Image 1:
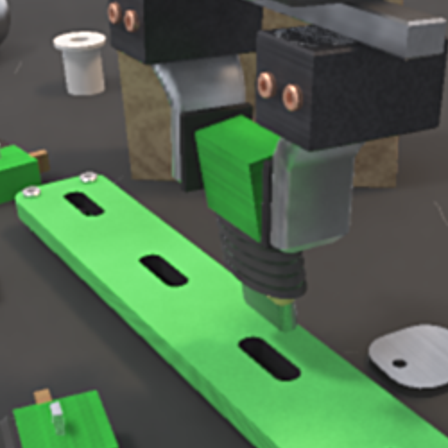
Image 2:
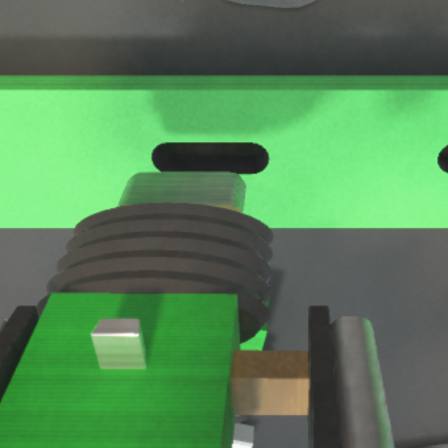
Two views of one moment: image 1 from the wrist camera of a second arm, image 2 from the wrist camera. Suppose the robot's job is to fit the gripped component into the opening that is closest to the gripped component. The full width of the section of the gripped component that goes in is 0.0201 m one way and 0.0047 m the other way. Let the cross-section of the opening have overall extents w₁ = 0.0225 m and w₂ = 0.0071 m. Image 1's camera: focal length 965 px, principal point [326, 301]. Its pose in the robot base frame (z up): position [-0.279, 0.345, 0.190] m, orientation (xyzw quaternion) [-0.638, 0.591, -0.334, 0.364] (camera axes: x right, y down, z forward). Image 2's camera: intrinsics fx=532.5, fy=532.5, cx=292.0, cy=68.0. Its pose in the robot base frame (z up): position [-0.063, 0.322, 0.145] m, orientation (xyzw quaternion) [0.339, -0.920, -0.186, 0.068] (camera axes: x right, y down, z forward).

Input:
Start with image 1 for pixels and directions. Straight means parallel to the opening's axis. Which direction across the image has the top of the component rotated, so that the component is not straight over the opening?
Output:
Left

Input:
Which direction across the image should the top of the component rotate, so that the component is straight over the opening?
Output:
Right
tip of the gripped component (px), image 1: [270, 313]

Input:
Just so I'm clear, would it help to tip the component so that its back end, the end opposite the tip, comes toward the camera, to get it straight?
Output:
No

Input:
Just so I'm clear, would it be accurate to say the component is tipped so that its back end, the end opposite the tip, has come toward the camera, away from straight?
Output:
Yes

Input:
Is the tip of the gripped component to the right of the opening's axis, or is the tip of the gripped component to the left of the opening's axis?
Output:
right

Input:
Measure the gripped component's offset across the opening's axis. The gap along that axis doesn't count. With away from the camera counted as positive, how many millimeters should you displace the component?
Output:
-3 mm

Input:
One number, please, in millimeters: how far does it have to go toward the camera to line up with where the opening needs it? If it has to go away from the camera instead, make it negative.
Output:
+3 mm
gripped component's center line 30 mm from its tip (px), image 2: [144, 348]
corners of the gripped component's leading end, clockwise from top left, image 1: [241, 300], [257, 293], [299, 326], [283, 334]
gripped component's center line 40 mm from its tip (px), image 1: [248, 162]
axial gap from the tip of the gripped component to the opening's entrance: 11 mm
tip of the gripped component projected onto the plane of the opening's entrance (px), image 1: [271, 351]
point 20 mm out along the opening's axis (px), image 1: [266, 286]
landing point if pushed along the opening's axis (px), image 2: [198, 148]

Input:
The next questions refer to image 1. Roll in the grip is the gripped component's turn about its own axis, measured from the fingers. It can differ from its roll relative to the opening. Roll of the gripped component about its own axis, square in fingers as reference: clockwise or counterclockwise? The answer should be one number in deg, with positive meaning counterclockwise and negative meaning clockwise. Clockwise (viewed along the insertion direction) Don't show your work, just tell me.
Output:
-0.4
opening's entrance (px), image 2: [210, 158]
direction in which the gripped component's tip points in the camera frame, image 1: [0.09, 0.82, 0.56]
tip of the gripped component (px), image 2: [187, 182]
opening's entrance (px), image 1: [268, 358]

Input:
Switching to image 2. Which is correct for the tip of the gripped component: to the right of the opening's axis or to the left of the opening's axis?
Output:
left

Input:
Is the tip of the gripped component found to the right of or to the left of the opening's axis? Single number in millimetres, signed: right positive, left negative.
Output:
-3
